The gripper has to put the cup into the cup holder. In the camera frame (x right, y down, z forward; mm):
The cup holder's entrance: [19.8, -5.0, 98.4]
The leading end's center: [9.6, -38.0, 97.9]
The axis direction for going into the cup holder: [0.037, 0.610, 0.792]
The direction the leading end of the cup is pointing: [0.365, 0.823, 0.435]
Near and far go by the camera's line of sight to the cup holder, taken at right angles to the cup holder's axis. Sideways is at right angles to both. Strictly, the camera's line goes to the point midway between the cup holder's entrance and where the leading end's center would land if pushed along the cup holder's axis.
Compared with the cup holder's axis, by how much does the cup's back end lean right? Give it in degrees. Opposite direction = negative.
-23
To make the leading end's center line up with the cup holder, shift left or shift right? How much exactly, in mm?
13.5 mm right
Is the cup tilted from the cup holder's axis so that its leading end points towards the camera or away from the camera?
towards
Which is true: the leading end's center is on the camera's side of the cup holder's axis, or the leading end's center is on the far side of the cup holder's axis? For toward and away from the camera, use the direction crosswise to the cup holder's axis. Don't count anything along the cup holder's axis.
far side
